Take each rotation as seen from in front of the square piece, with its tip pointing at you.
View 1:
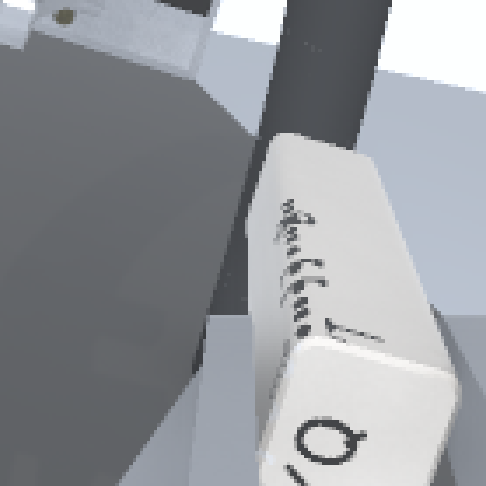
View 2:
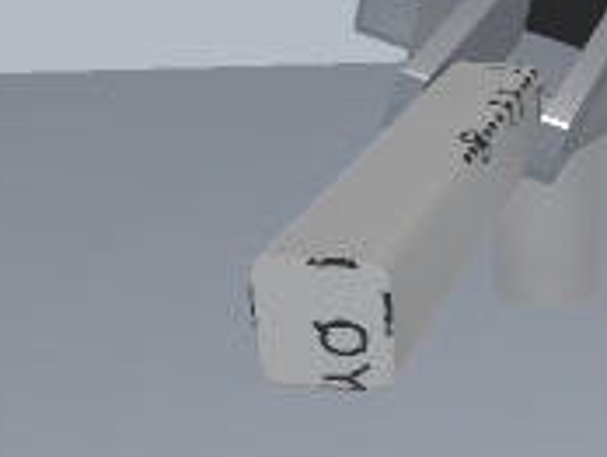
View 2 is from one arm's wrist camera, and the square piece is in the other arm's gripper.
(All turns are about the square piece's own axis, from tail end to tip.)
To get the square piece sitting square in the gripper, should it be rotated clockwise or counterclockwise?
clockwise
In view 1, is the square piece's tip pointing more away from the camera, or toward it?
away
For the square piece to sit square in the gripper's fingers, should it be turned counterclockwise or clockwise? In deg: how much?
clockwise, 17 degrees
